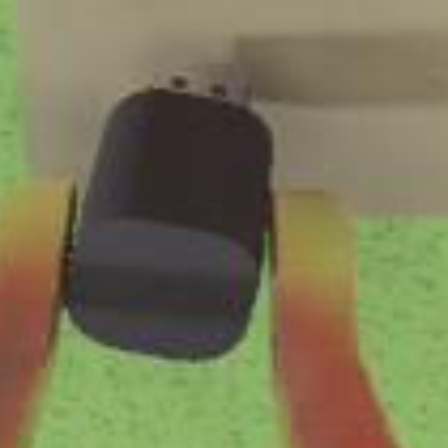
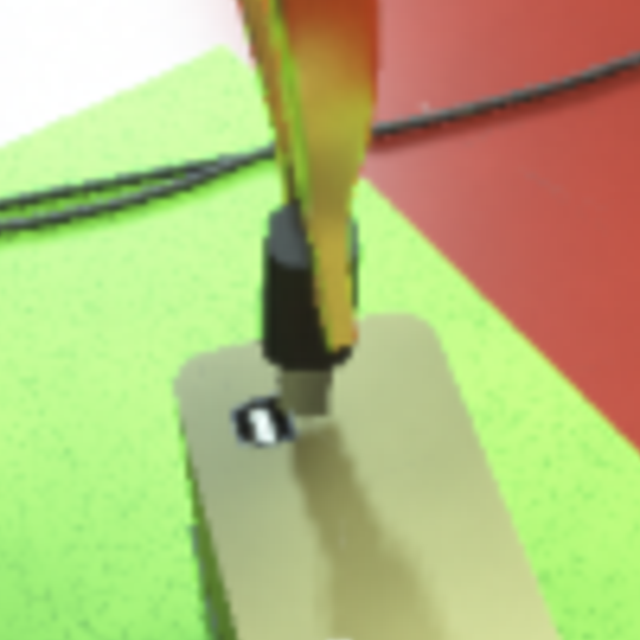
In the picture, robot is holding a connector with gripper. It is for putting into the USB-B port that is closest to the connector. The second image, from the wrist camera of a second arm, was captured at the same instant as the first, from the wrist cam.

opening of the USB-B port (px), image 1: [197, 123]
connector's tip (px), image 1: [196, 91]
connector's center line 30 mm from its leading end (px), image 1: [163, 277]
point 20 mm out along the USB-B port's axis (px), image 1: [186, 257]
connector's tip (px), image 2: [302, 397]
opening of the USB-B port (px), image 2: [262, 421]
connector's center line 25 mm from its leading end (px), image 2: [310, 272]
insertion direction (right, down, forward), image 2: [0.08, 0.67, 0.74]
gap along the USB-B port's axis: 3.5 mm
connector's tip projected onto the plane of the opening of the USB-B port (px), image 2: [303, 412]
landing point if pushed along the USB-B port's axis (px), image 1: [198, 70]

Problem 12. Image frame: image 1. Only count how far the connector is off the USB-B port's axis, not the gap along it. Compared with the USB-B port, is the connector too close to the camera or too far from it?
Too close

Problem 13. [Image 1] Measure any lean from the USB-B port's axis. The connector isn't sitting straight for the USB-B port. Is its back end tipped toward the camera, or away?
Toward

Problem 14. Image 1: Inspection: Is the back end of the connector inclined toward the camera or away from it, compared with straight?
The back end is inclined 6.2° toward the camera.

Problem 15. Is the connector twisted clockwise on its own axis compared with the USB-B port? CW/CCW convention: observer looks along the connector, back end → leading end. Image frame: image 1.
yes

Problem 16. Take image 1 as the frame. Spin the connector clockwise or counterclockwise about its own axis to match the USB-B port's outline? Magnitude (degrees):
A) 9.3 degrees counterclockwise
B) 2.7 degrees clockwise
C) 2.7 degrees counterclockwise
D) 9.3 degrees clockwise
A

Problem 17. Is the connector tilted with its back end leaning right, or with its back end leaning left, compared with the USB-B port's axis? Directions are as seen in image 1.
left
